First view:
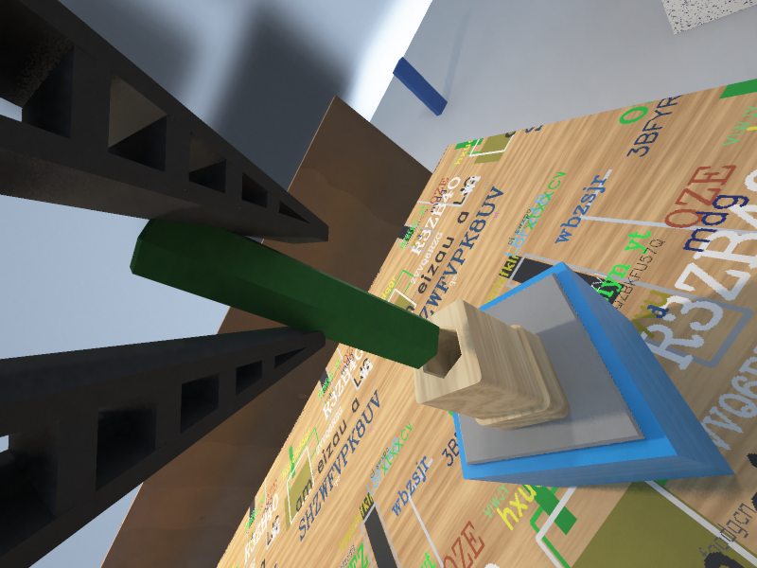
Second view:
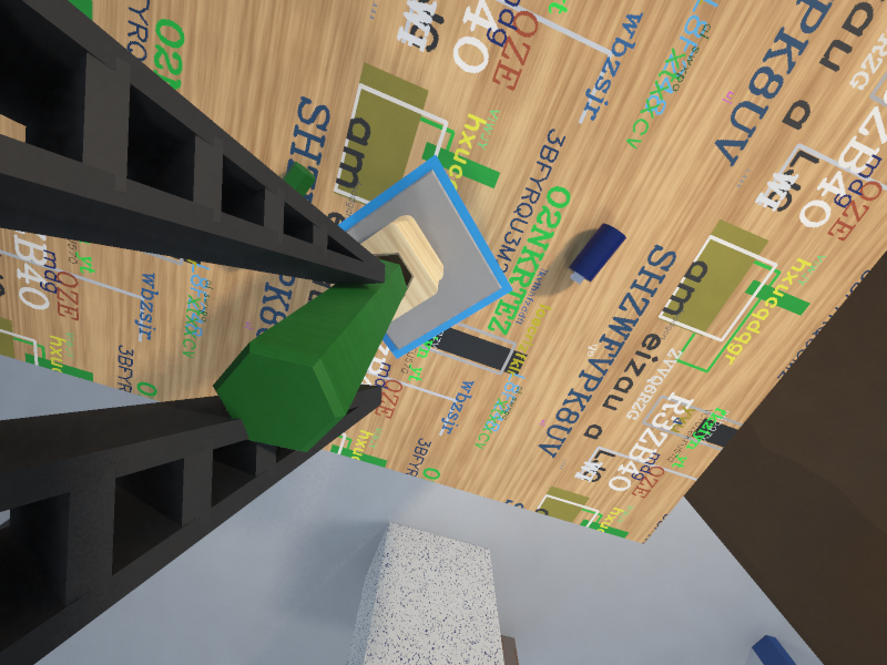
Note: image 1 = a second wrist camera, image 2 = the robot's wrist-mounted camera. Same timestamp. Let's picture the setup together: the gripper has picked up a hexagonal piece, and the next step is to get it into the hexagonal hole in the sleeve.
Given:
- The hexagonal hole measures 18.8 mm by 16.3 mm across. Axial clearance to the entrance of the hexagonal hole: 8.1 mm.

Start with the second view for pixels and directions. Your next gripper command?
Twist the hexagonal piece 17° anticlockwise, as seen from its tail end. Then slide it straight in.
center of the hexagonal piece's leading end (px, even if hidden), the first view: x=423, y=343
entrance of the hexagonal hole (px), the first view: x=439, y=350
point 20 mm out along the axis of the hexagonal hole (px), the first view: x=396, y=333
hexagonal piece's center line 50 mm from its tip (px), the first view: x=284, y=288
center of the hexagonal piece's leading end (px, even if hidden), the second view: x=383, y=281
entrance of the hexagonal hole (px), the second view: x=387, y=277
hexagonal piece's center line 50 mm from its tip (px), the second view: x=342, y=329
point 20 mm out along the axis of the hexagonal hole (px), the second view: x=377, y=289
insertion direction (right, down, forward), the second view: [0.01, -0.35, 0.94]
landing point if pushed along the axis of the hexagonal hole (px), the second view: x=387, y=277
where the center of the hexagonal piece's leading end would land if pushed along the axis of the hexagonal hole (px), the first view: x=439, y=350
